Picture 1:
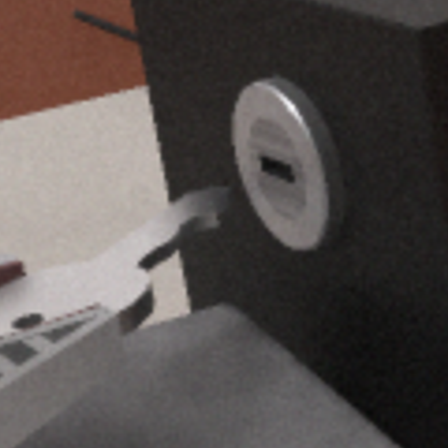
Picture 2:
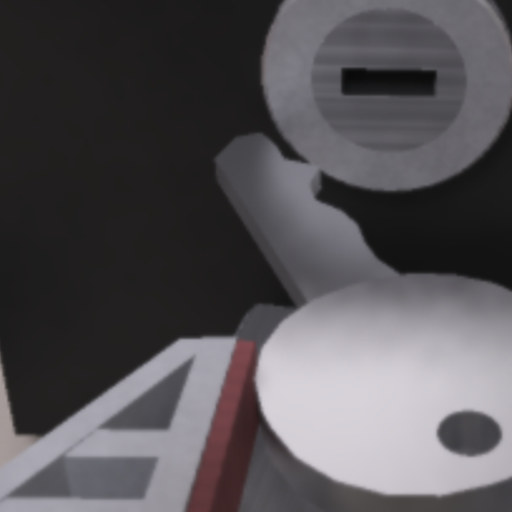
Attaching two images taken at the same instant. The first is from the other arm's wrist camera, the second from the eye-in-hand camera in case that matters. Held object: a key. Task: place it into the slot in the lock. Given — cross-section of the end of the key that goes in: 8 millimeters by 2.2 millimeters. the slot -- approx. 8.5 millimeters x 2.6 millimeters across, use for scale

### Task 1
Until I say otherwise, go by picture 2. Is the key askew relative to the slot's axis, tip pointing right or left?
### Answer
left

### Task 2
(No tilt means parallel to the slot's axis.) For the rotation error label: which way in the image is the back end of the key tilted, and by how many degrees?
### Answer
Right, 26°

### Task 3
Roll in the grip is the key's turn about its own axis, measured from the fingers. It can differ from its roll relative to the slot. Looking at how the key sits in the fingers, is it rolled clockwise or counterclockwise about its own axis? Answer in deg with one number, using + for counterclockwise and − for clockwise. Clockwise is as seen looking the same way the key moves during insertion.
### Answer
-1

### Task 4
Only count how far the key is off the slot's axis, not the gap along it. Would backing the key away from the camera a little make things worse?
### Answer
Yes

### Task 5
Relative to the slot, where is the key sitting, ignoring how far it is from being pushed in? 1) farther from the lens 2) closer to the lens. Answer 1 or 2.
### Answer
1

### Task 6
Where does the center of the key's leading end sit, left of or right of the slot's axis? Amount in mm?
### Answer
left, 10.9 mm
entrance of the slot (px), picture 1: [277, 168]
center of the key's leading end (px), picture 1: [225, 193]
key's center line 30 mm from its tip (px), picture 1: [95, 287]
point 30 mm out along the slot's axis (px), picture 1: [70, 236]
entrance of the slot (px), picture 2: [388, 82]
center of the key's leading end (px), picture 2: [249, 145]
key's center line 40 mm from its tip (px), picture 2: [446, 421]
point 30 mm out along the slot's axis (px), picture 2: [369, 258]
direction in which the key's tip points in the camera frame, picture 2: [-0.45, -0.47, 0.76]
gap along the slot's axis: 1.7 mm
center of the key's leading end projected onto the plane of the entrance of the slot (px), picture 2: [252, 137]
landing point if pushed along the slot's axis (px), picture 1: [236, 190]

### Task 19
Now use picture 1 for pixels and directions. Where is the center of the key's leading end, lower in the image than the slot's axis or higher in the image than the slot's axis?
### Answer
lower

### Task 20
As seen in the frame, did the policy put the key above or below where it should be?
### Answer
Below
